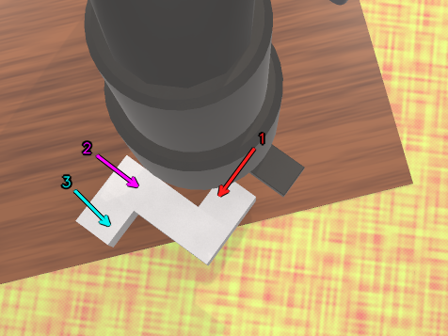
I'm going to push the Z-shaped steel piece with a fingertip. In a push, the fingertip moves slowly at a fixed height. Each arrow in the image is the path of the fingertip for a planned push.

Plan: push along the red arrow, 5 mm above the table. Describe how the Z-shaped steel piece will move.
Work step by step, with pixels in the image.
The push goes from [253, 149] to [220, 194].
In the image, it goes mostly down.
The center of mass is at [167, 210].
The push's line passes right of the center of mass.
Pushing down, right of the center of mass, turns it clockwise.
Answer: It slides, and turns clockwise by about 10° (seen from above).
